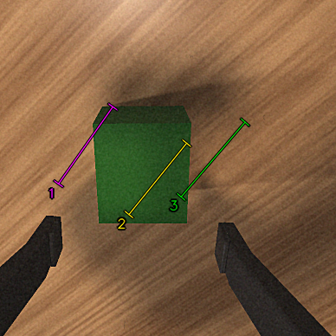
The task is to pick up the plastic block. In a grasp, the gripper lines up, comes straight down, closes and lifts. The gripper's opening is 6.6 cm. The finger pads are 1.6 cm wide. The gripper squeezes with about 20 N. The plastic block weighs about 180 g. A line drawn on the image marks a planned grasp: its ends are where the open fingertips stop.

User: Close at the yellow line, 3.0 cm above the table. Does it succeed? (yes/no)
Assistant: no
